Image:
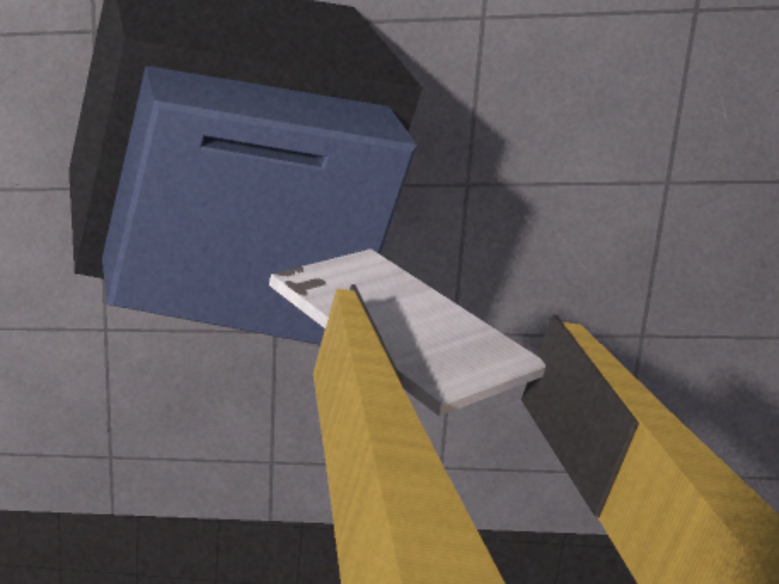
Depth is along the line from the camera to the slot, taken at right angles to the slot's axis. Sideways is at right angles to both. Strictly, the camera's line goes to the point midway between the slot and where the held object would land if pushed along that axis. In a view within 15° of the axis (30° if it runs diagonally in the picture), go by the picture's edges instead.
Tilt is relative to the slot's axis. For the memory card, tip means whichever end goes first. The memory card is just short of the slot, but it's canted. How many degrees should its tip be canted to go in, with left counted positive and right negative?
-29°
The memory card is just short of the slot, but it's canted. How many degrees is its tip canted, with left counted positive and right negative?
+29°
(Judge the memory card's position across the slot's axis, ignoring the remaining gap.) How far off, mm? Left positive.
-1.2 mm
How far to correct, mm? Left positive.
1.2 mm
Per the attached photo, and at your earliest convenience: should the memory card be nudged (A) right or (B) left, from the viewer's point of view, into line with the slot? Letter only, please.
B
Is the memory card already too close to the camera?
No
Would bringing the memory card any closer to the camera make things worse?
No
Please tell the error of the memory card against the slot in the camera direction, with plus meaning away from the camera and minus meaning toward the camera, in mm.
+4.6 mm
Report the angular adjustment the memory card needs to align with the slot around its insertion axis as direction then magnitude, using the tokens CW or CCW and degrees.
CW 2
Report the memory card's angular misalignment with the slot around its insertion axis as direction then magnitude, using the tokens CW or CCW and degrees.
CCW 2
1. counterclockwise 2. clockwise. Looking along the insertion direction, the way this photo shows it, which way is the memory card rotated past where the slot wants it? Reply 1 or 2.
1
